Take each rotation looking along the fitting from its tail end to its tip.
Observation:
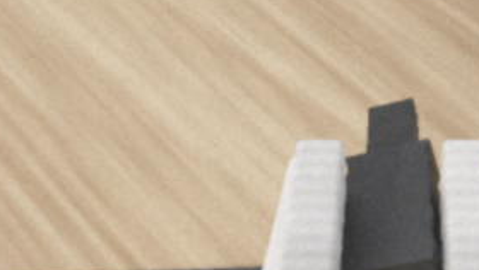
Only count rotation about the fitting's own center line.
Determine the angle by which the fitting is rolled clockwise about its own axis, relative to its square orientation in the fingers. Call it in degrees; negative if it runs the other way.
-15
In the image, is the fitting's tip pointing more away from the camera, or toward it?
away
